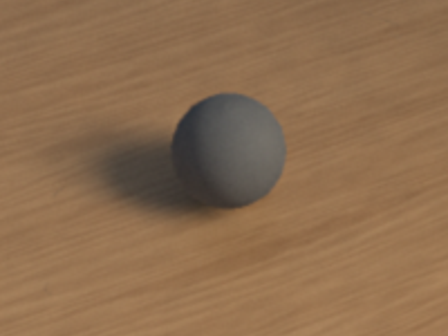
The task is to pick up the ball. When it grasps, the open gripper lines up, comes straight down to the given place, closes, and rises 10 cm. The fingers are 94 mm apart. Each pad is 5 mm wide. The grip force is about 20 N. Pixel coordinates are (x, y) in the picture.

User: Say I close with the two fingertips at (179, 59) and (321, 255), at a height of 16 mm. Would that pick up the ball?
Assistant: Yes
